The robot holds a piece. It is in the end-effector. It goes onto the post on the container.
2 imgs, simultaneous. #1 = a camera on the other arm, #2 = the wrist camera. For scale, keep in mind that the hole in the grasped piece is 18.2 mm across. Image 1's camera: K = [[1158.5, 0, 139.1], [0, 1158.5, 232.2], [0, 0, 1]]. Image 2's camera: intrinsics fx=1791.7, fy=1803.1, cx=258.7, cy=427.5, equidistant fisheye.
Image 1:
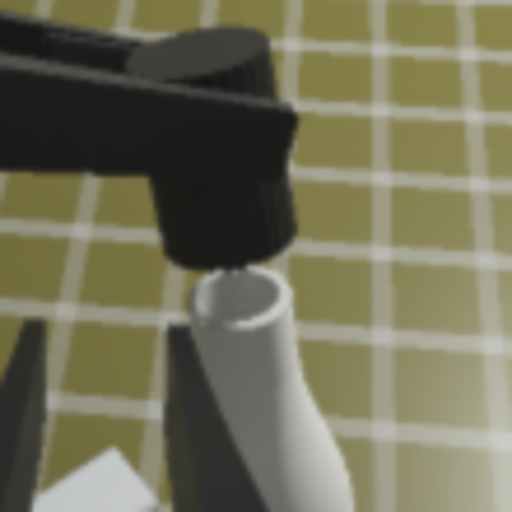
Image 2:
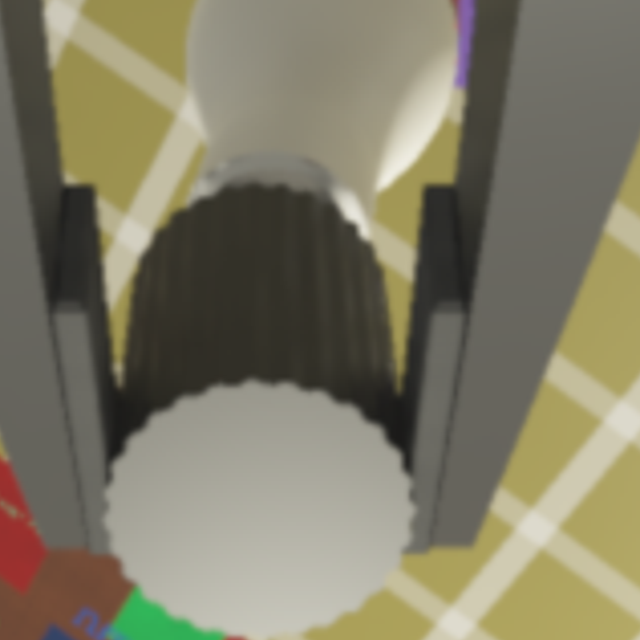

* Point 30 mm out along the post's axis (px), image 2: [230, 413]
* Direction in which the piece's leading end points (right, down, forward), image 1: [0.19, 0.88, 0.44]
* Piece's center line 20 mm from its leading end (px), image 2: [259, 426]
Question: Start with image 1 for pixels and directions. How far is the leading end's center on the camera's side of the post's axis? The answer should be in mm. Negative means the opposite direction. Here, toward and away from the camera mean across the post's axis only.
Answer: 0.0
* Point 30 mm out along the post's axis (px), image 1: [214, 137]
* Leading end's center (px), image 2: [259, 299]
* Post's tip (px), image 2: [274, 239]
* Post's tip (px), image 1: [238, 295]
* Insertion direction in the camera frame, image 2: [0.12, -0.52, 0.84]
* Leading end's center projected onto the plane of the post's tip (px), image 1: [238, 295]
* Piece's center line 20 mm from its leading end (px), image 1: [209, 123]
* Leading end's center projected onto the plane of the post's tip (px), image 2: [274, 240]
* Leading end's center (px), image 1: [229, 238]
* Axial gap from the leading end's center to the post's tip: 11.4 mm
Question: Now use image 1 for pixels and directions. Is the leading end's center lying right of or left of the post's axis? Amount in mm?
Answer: 0.0 mm
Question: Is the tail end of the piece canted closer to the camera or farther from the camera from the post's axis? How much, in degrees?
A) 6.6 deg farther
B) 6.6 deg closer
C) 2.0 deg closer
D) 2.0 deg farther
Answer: A
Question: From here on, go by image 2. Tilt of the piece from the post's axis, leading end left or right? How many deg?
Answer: 6.7 deg left
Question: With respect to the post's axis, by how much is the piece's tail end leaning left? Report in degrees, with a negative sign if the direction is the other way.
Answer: -6.7
